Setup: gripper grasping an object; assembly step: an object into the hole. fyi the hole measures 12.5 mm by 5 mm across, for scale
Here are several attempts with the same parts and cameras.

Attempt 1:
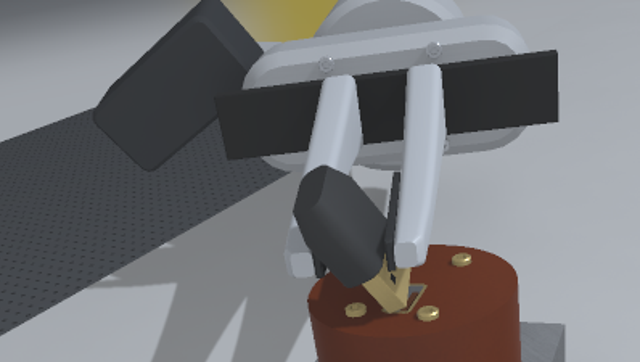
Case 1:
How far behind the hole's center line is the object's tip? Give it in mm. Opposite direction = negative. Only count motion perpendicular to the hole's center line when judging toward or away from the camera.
-2
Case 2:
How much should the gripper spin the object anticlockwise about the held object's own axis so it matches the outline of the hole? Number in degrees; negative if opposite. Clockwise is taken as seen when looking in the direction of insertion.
-6
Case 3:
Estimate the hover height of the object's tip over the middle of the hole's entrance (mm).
3 mm

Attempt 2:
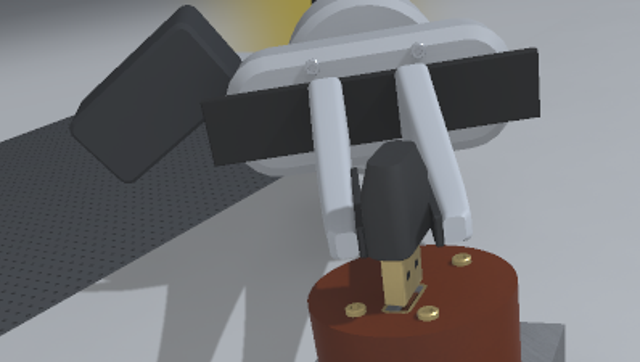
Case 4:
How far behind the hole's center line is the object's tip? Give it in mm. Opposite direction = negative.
0
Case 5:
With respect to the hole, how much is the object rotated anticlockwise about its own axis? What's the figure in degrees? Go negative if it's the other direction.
-1
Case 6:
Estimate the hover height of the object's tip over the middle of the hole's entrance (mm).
2 mm
